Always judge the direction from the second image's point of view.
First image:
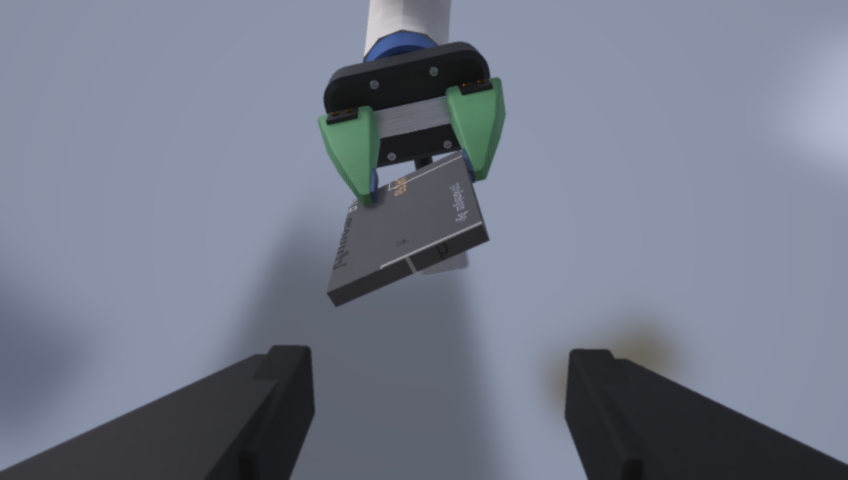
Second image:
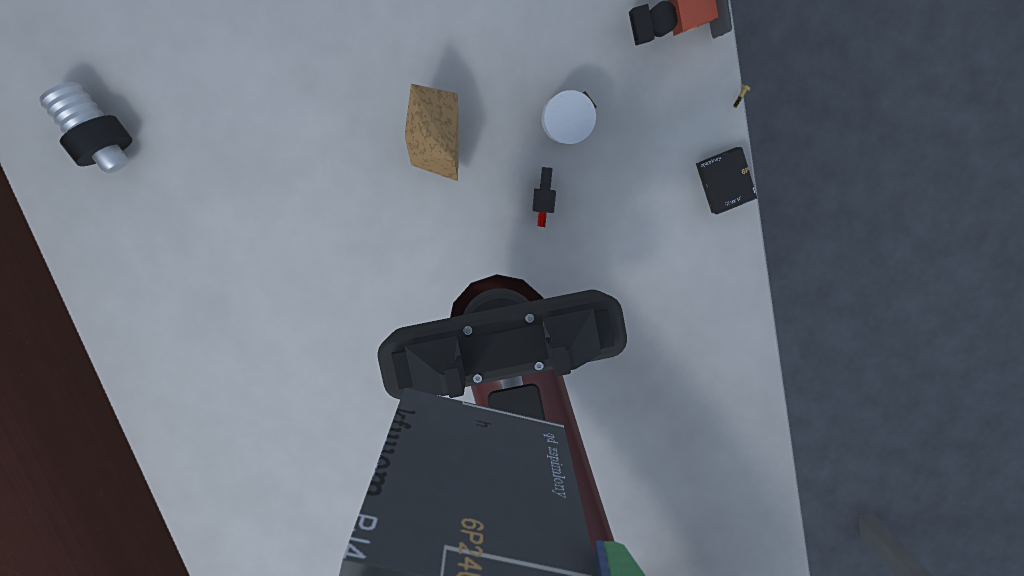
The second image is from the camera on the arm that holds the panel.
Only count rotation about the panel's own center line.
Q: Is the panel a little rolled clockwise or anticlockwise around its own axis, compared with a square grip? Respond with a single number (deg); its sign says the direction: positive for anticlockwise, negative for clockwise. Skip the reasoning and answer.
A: -14

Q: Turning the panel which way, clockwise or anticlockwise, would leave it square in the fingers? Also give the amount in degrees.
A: 14 degrees anticlockwise
